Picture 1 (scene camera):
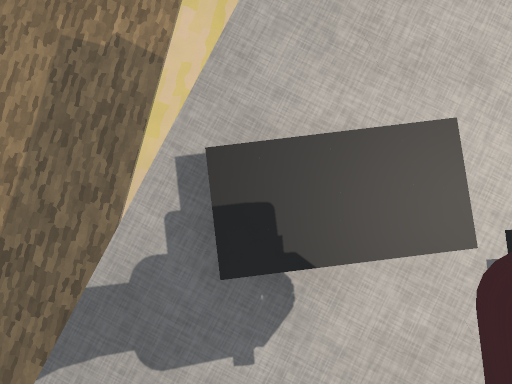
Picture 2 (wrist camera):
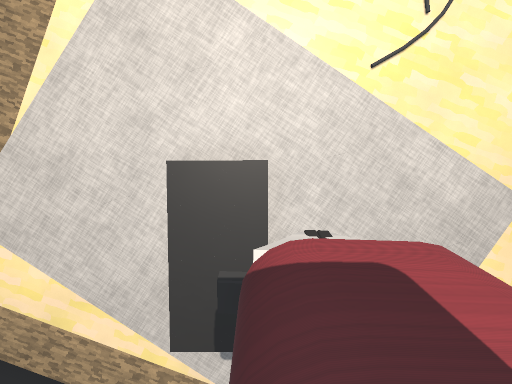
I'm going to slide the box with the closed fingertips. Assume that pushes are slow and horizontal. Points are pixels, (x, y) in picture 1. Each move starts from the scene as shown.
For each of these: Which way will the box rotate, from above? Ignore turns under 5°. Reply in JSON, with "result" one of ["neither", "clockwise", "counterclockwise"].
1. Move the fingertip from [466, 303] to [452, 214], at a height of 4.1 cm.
{"result": "counterclockwise"}
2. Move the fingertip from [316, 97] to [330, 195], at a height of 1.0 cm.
{"result": "neither"}
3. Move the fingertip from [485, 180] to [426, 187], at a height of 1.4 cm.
{"result": "neither"}
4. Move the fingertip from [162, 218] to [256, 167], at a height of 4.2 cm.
{"result": "clockwise"}
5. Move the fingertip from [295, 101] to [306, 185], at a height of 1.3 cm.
{"result": "counterclockwise"}
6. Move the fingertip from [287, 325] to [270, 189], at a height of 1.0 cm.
{"result": "clockwise"}
